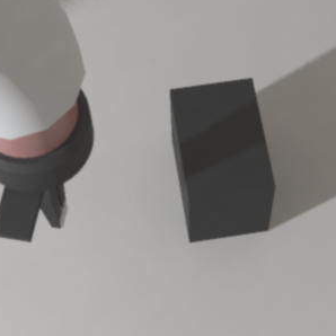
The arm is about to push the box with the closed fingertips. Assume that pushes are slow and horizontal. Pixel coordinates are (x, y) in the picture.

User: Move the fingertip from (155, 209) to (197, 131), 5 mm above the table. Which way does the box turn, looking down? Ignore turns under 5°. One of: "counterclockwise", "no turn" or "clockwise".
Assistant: clockwise

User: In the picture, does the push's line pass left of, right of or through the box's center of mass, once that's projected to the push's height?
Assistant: Left of it

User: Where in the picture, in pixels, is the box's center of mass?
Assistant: (220, 162)

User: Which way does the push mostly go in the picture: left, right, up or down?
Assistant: up
